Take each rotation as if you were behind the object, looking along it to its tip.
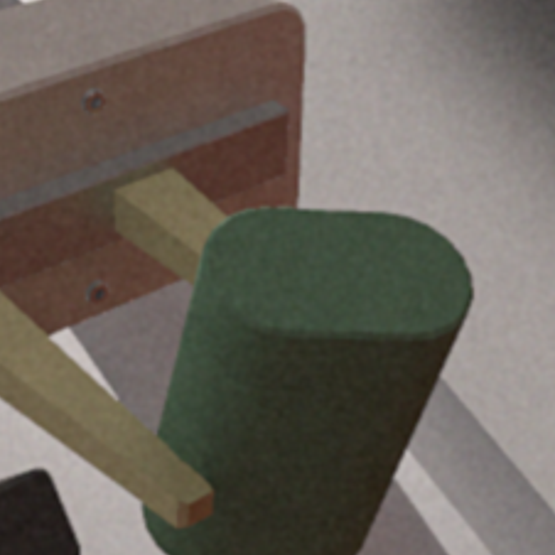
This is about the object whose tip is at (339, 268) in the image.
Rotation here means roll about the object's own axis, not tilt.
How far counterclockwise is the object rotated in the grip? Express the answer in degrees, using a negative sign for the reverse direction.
30.8

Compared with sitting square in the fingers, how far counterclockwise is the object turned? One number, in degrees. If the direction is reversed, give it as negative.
30.8
